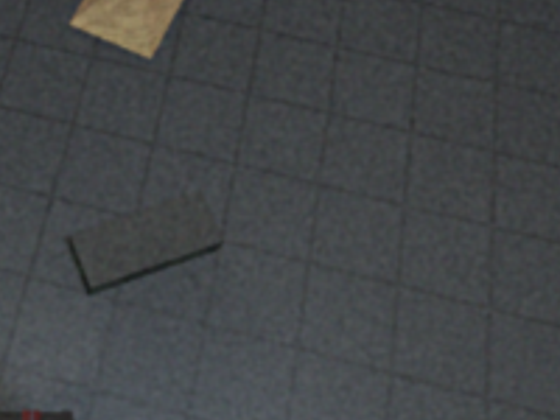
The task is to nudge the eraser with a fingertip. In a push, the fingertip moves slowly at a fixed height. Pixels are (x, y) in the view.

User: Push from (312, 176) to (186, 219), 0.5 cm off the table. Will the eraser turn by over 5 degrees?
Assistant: No.
